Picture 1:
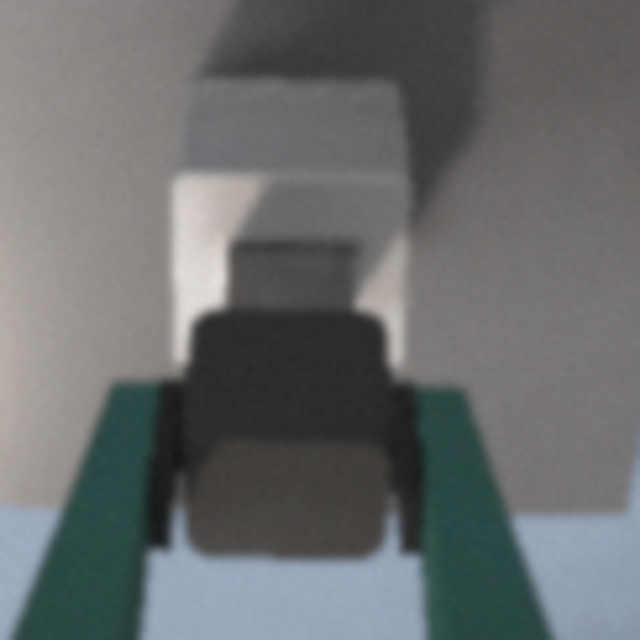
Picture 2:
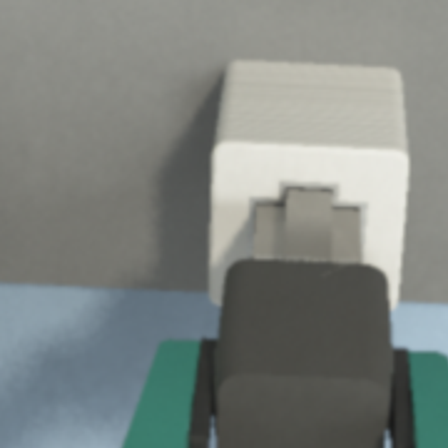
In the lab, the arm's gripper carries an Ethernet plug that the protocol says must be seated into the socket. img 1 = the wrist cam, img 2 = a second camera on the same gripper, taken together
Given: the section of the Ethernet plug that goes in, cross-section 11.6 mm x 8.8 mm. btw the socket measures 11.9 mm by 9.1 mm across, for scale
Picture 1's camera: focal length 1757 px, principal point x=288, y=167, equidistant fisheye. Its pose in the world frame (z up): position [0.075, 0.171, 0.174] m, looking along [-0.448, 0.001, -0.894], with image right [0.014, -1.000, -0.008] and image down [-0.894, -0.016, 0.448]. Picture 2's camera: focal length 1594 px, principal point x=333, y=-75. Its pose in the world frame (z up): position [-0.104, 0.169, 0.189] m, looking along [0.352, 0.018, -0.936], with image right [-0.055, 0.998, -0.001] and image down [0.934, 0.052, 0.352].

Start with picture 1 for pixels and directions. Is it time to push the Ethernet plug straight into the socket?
Yes. It's lined up and straight, so guide it straight in.
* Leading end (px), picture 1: x=289, y=278
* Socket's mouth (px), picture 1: x=290, y=277
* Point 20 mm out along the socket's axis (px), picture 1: x=288, y=398
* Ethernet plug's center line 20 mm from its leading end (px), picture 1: x=287, y=399
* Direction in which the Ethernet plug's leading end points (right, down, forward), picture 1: [0.01, -0.45, 0.89]
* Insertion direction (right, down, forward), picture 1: [0.01, -0.45, 0.89]
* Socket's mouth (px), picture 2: x=306, y=231
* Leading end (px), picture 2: x=307, y=231
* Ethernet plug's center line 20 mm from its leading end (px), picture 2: x=304, y=337
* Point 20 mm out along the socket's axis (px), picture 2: x=303, y=336
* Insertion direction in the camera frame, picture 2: [0.00, -0.35, 0.94]
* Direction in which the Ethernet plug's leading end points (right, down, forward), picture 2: [0.00, -0.35, 0.94]
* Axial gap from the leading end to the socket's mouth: 0.0 cm
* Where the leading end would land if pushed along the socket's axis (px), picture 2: x=307, y=231
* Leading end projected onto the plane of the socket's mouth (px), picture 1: x=289, y=277
